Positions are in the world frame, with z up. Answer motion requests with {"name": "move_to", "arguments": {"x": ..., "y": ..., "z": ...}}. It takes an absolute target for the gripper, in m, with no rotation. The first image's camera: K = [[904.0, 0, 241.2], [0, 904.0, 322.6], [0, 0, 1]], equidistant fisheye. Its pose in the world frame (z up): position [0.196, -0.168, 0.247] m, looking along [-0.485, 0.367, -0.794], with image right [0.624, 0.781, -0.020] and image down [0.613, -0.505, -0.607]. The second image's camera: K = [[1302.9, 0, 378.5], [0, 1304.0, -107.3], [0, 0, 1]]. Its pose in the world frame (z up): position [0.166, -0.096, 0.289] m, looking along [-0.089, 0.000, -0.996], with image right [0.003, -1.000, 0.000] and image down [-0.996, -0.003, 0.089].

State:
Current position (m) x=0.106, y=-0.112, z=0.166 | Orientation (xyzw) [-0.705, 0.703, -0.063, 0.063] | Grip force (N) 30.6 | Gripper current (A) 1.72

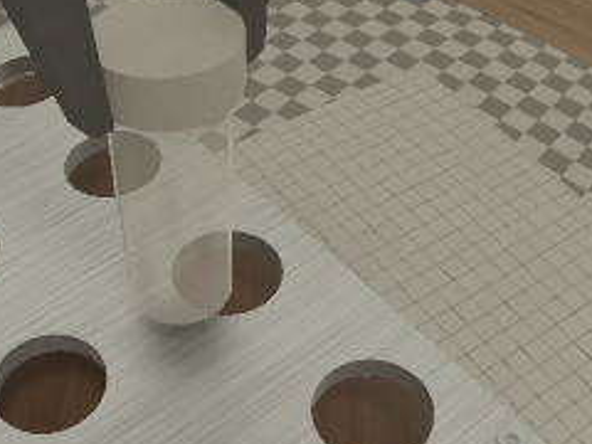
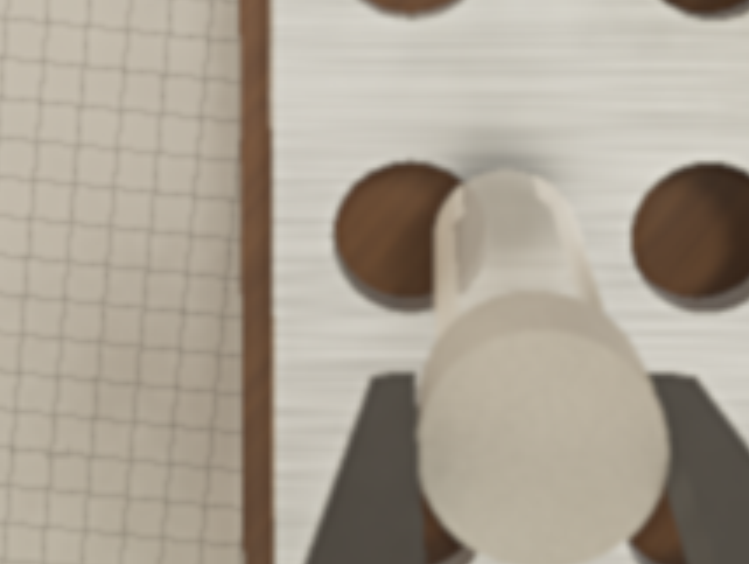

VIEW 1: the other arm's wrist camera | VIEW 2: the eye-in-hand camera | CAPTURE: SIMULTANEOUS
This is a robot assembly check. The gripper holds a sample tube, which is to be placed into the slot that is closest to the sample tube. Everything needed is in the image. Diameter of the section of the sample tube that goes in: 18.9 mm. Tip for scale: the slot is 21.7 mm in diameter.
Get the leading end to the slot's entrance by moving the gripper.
{"name": "move_to", "arguments": {"x": 0.104, "y": -0.099, "z": 0.159}}
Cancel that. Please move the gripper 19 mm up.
{"name": "move_to", "arguments": {"x": 0.106, "y": -0.112, "z": 0.185}}
